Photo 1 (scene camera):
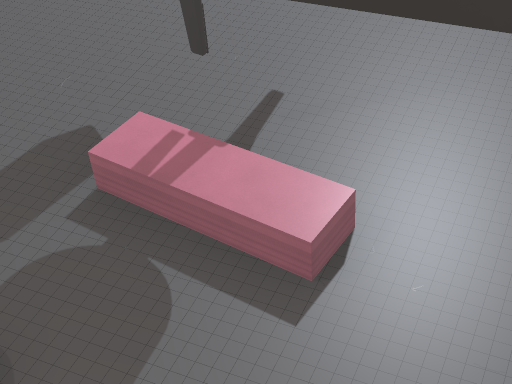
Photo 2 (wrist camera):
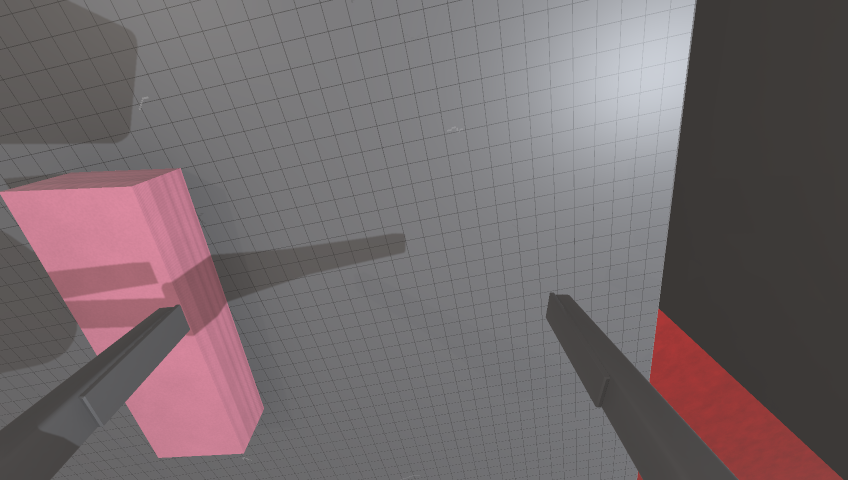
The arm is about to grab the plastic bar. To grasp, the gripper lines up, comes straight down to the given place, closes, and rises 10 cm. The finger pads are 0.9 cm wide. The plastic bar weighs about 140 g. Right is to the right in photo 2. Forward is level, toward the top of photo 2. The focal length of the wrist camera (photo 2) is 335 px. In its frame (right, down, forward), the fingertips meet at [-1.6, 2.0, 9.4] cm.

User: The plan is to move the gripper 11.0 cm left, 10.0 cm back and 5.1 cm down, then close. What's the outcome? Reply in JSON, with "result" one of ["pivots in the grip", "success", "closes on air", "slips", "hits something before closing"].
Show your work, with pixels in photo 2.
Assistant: Open fingertips: [92, 410] and [282, 403]
Their height above the table: 0.7 cm
Way in: clear.
The fingers overlap it by 1.9 cm from their tips.
Width at the pads: 4.3 cm
Once gripped, the pads press on it about 5° from head-on.
Weight: about 140 g
Center of mass: [168, 330], 5.7 cm horizontally from the middle of where it's gripped
The pads can hold that.
Answer: {"result": "success"}

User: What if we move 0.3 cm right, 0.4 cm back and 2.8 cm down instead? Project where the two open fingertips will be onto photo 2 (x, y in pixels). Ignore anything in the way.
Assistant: [245, 275] and [524, 267]

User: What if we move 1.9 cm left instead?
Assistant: [114, 318] and [479, 306]

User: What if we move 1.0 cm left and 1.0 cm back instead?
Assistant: [161, 345] and [508, 333]

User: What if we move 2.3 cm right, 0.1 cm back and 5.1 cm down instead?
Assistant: [316, 239] and [556, 232]
